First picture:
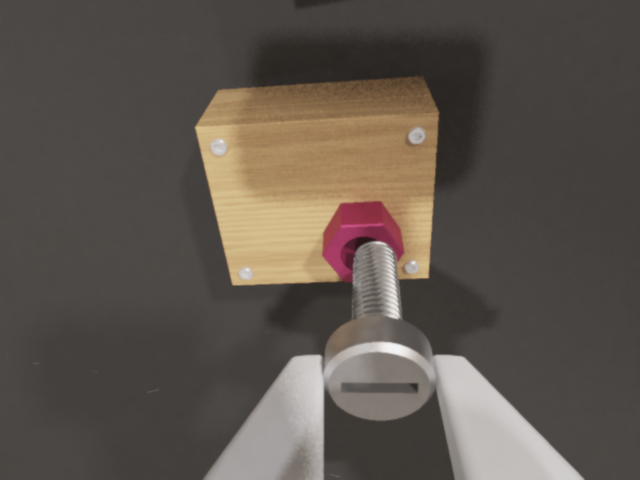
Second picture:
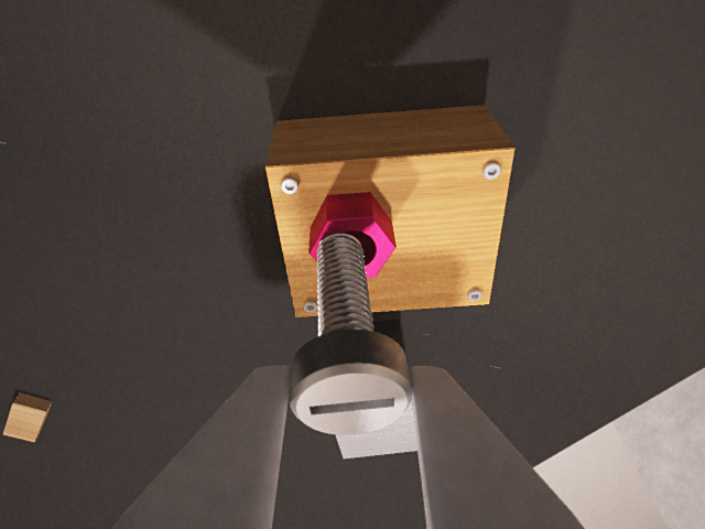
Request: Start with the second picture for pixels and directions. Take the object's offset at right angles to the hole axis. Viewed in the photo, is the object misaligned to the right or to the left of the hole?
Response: Left
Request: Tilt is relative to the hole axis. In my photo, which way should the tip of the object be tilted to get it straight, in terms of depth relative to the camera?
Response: Away from the camera
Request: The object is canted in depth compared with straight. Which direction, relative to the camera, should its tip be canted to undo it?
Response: Away from the camera
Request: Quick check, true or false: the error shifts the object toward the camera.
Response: True
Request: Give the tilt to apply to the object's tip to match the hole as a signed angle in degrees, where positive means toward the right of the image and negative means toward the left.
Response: +2°
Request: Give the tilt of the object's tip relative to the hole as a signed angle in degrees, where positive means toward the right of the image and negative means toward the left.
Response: -2°
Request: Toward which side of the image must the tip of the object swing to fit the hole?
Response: Right
